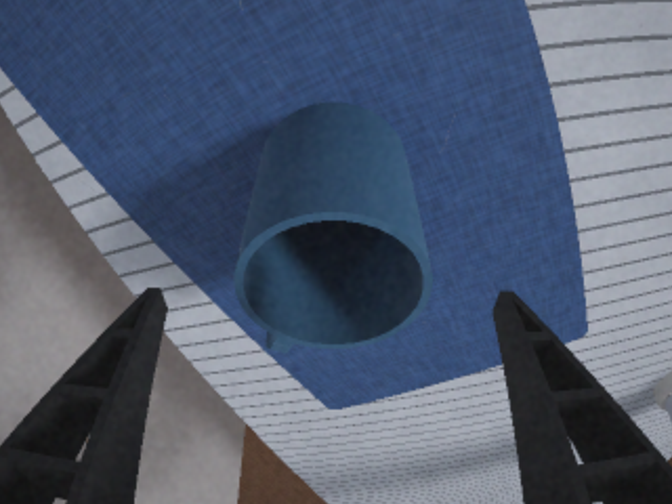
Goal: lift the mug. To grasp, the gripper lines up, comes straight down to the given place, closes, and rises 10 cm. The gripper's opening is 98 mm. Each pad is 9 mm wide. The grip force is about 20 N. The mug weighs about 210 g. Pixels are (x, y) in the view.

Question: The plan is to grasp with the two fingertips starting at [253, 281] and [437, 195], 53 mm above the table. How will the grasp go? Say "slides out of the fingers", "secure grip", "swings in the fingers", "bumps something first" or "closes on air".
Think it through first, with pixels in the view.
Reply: Way in: clear.
The fingers overlap it by 35 mm from their tips.
Width at the pads: 75 mm
Once gripped, the pads press on it head-on.
Weight: about 210 g
Center of mass: [327, 220], 9 mm horizontally from the middle of where it's gripped
The pads can hold that.
Answer: secure grip
